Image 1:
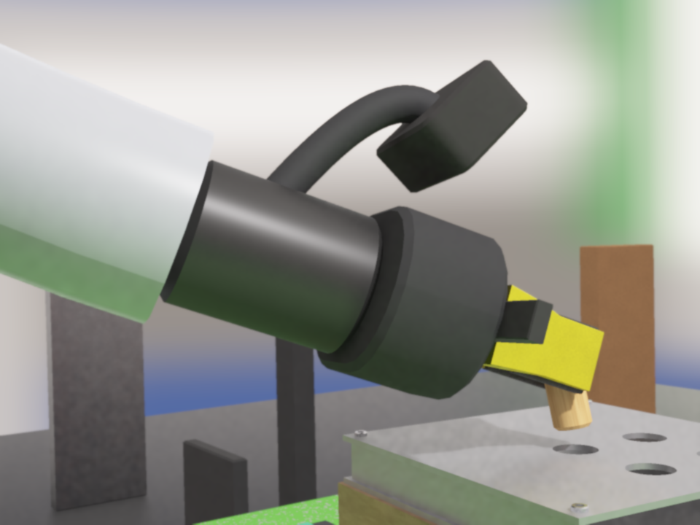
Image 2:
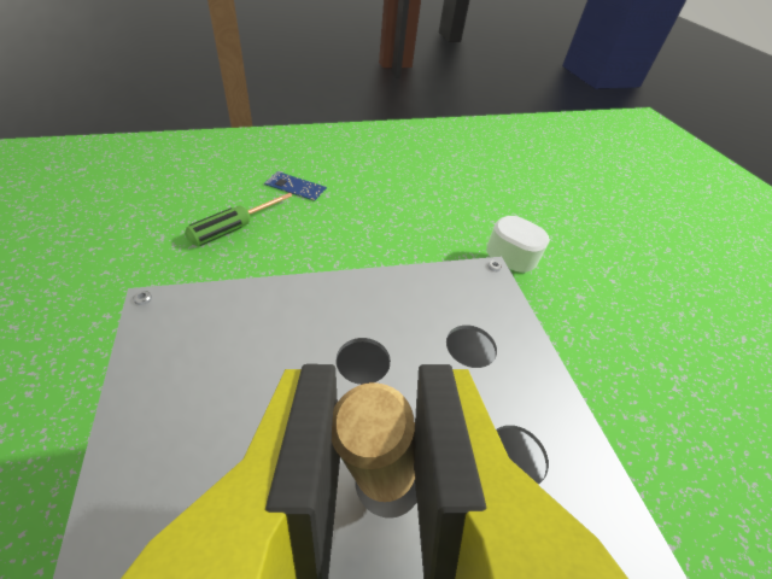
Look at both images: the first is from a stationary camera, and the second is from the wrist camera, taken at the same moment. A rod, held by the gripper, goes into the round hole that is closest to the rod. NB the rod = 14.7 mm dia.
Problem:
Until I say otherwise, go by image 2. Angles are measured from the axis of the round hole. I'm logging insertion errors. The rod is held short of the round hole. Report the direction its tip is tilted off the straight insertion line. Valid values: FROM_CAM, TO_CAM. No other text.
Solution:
FROM_CAM
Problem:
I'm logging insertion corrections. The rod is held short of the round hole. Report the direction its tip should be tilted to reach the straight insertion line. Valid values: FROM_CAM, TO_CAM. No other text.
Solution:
TO_CAM
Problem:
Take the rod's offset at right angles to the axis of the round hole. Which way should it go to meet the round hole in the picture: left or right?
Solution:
Right
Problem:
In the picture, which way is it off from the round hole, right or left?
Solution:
left
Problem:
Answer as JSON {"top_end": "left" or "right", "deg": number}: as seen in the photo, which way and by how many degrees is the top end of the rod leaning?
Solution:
{"top_end": "left", "deg": 7}
